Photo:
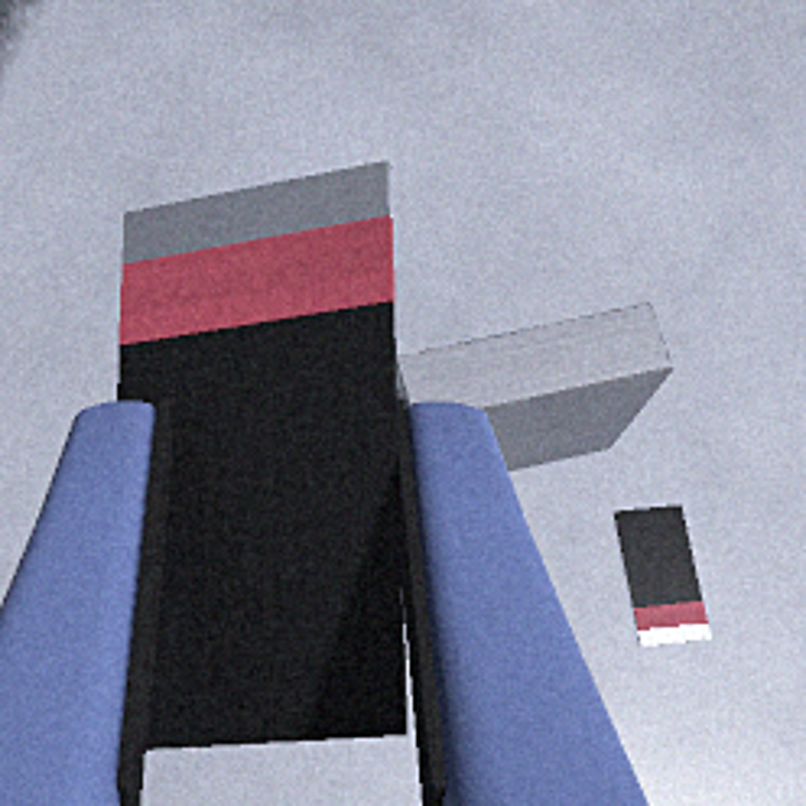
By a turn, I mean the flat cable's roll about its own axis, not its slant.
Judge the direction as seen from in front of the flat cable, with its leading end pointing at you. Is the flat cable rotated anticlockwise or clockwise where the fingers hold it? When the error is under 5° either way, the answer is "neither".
Clockwise
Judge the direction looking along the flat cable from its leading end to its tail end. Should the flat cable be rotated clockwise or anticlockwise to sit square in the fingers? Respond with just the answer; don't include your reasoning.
Anticlockwise
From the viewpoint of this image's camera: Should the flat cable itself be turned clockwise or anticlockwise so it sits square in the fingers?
Clockwise
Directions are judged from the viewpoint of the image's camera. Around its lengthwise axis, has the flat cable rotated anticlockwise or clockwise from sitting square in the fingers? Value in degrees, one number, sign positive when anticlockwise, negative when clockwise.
19
